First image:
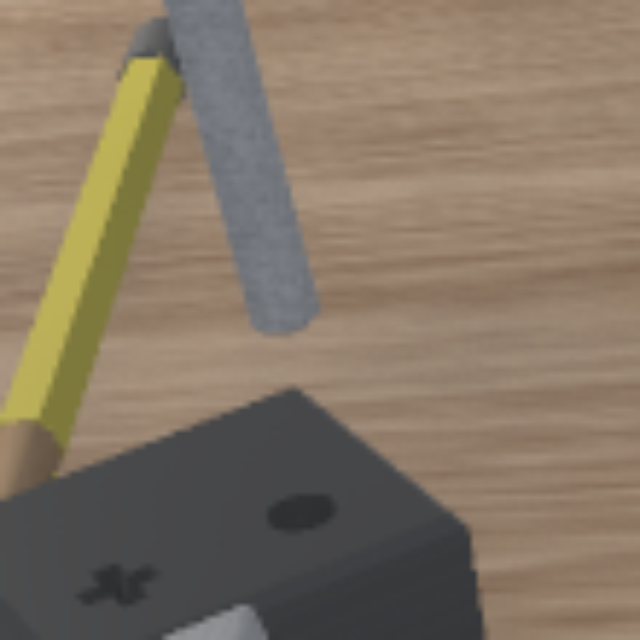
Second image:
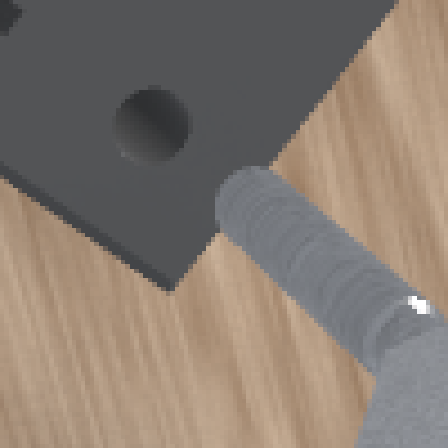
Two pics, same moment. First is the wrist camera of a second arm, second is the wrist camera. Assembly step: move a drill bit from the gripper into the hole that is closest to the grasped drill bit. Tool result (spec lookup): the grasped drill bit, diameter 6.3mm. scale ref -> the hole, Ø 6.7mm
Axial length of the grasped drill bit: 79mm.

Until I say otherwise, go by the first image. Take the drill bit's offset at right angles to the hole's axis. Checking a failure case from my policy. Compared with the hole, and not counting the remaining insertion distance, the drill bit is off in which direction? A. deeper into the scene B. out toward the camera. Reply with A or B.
A

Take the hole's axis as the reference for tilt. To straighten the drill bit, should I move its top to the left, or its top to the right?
Top to the right

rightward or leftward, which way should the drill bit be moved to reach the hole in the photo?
leftward
